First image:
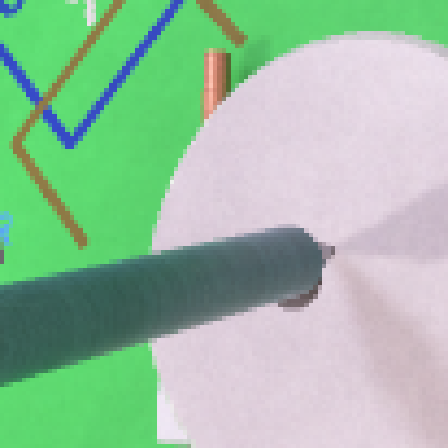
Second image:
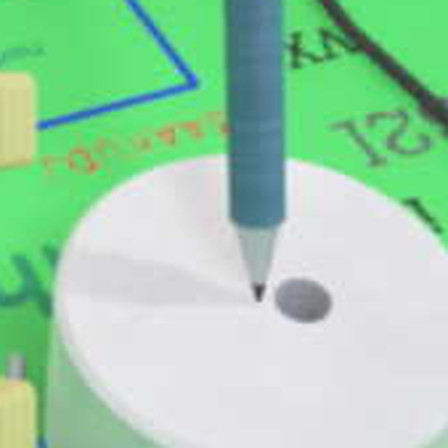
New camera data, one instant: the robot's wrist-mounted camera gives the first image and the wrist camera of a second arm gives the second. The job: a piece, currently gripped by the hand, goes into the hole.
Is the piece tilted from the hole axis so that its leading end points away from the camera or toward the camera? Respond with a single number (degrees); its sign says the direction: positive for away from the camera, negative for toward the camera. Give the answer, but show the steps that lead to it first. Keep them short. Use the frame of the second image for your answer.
If it were straight, the piece would be seen about 43° from end-on
It's seen about 61° from end-on
Its back end leans 61 - 43 = 18° away from the camera, so its leading end points toward the camera
Answer: -18
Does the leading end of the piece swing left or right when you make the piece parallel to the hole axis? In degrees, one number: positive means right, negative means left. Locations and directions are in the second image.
-10
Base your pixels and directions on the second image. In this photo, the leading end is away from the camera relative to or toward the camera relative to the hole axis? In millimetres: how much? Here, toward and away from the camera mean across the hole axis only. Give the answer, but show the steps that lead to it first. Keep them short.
The second image: leading end at (259, 301), hole at (302, 300)
The first image: leading end at (332, 250), hole at (294, 276)
Let g be the gap along the axis, d the offset away from the second image's camera, and s the offset to the right in the second image
s ≈ -7.1 mm
In the second image it looks -1.9 mm out along the axis: 0.69 g + 0.73 d + 0.01 s = -1.9
In the first image it looks -4.3 mm out along the axis: 0.6 g - 0.3 d + 0.74 s = -4.3
Solving: g = 0.2 mm, d = -2.7 mm
Answer: Toward, 2.7 mm
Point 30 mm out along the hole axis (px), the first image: (166, 238)
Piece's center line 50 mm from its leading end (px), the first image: (180, 289)
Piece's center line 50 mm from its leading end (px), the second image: (254, 23)
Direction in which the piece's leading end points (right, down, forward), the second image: [0.06, 0.95, 0.30]
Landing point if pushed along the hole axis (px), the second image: (258, 302)
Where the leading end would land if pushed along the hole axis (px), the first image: (333, 250)
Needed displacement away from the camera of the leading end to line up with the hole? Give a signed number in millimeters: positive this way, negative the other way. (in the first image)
+5.5
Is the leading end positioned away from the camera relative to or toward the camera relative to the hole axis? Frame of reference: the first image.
Toward
